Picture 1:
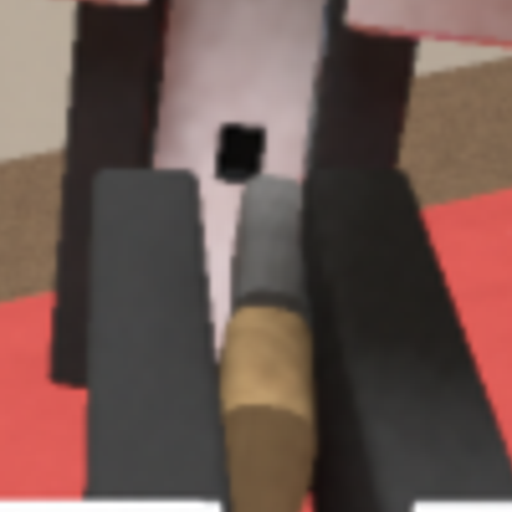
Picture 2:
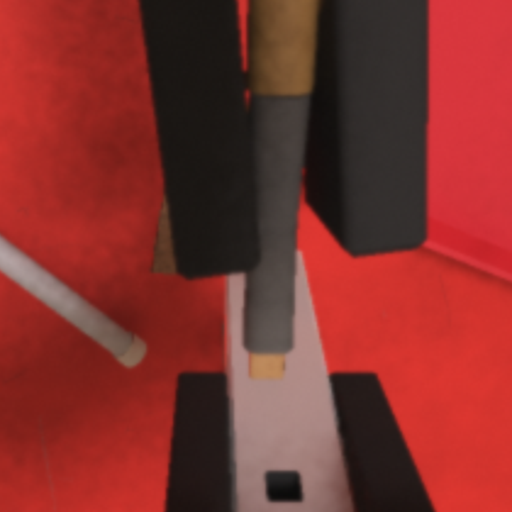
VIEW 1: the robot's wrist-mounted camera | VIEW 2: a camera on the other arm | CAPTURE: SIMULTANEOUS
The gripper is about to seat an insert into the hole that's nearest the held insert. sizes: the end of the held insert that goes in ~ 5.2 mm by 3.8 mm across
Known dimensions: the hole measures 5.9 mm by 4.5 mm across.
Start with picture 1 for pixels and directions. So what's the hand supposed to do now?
Move the insert 2.9 mm to the left. Then slide it straight in.
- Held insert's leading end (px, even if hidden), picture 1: (268, 217)
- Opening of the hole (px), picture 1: (240, 154)
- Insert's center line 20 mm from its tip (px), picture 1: (265, 306)
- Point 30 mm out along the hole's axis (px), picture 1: (229, 265)
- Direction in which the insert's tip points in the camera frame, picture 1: [0.14, -0.30, 0.94]
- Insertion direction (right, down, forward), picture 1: [0.14, -0.30, 0.94]
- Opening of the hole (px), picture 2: (283, 486)
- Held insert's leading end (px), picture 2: (265, 366)
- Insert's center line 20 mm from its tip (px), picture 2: (273, 194)
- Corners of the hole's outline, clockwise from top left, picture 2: (264, 470), (299, 470), (304, 502), (266, 502)
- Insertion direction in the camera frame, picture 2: [0.00, 0.83, 0.56]
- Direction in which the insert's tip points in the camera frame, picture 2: [0.00, 0.83, 0.56]
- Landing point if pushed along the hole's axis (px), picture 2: (260, 486)
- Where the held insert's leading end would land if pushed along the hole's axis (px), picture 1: (271, 156)
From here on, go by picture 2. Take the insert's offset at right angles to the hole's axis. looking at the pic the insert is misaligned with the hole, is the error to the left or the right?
to the left
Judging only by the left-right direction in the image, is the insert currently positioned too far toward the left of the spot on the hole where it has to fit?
Yes
